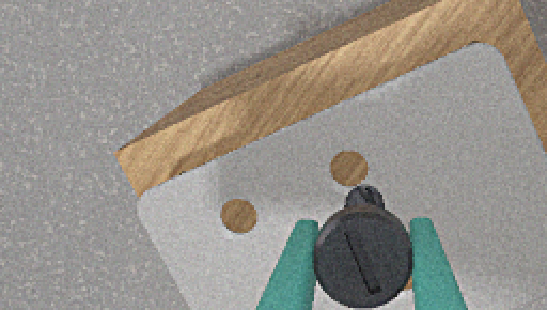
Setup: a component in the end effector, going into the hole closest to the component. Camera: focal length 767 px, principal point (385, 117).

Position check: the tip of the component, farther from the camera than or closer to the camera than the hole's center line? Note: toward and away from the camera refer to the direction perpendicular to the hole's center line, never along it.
Closer
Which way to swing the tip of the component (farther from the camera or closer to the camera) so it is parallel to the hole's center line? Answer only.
Closer
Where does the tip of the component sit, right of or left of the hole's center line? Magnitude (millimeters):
Right, 5.2 mm
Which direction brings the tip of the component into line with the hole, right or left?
Left
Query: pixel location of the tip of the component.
(364, 203)
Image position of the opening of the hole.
(348, 169)
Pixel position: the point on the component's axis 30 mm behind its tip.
(363, 246)
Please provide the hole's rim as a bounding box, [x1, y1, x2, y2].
[329, 151, 367, 188]
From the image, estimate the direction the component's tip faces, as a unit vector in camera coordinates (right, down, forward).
[-0.02, -0.12, 0.99]
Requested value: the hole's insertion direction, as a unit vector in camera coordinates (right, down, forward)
[0.06, -0.24, 0.97]
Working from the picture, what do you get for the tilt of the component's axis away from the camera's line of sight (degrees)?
13°
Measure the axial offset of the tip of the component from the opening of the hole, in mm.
25.2 mm
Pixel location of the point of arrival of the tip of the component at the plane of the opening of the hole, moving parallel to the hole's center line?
(373, 164)
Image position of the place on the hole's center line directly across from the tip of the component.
(335, 208)
